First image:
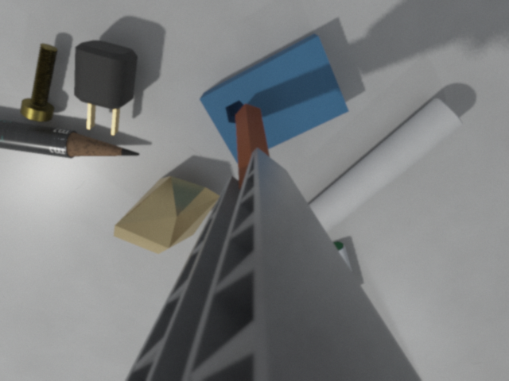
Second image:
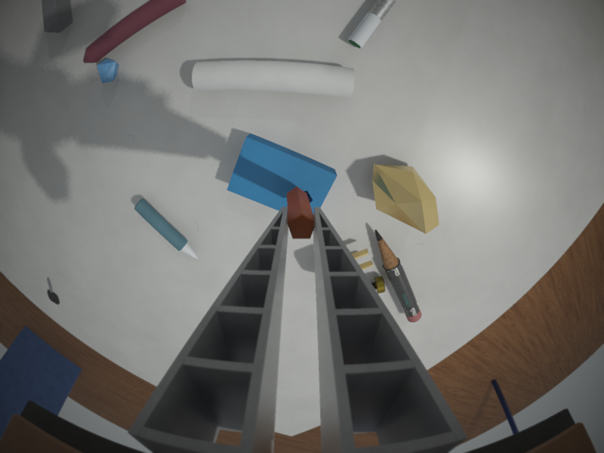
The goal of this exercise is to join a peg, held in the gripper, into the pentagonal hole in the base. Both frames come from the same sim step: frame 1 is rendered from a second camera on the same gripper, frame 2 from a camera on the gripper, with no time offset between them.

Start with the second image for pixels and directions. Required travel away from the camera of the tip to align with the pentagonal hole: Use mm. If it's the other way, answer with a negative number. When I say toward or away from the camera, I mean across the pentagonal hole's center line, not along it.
4

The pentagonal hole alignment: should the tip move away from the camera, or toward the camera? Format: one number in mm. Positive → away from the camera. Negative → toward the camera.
4

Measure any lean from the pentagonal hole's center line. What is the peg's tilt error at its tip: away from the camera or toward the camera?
The tip is off by 9° away from the camera.

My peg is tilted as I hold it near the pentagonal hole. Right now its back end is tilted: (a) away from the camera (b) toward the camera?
b

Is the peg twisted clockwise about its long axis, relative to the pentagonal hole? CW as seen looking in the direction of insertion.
no

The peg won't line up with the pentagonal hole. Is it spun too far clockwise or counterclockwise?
It's spun 23° too far counterclockwise.

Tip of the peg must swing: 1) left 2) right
2

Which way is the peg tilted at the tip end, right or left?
Left
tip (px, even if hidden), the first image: [248, 115]
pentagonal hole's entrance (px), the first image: [237, 113]
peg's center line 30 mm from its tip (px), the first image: [252, 144]
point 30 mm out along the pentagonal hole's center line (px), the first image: [233, 131]
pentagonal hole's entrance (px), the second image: [303, 199]
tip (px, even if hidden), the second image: [296, 196]
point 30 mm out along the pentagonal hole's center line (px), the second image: [302, 218]
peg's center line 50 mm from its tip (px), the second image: [300, 218]
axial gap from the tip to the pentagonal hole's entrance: 5 mm
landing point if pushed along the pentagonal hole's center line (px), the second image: [296, 193]
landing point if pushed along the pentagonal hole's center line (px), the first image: [249, 112]

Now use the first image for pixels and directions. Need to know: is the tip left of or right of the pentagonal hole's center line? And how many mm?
right, 6 mm

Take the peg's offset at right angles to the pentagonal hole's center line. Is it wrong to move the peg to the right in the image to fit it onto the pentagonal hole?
Yes
